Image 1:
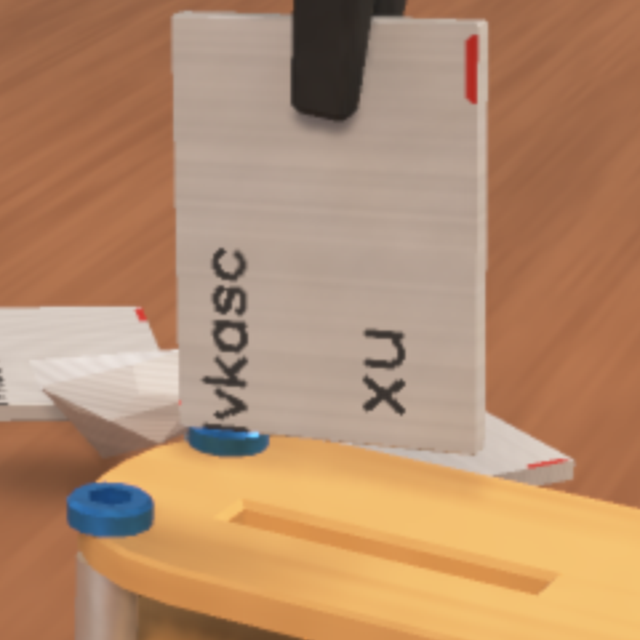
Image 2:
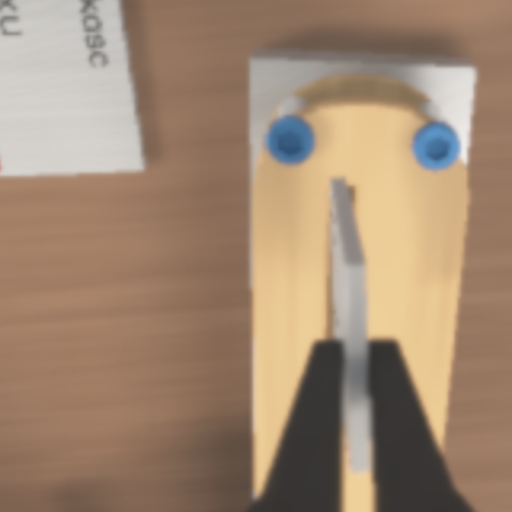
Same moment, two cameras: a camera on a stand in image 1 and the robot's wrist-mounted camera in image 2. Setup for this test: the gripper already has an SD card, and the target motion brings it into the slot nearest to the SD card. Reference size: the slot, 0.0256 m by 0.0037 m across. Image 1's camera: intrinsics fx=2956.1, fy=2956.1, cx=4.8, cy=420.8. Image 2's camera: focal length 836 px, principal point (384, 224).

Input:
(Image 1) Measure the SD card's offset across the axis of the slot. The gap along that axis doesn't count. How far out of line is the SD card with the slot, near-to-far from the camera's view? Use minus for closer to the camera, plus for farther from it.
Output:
+2 mm
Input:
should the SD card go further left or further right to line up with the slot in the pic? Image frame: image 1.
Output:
further right
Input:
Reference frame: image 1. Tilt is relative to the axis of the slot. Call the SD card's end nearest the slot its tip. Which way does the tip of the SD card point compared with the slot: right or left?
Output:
Right
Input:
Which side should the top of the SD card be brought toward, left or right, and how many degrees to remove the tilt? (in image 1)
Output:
Right, 4°
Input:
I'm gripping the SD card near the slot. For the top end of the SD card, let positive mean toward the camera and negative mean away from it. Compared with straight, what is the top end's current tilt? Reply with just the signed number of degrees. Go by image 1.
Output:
-5
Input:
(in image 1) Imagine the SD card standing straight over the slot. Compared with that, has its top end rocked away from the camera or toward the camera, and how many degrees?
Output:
Away from the camera, 5 degrees.
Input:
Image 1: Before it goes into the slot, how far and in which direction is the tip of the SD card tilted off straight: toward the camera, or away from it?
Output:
5° toward the camera
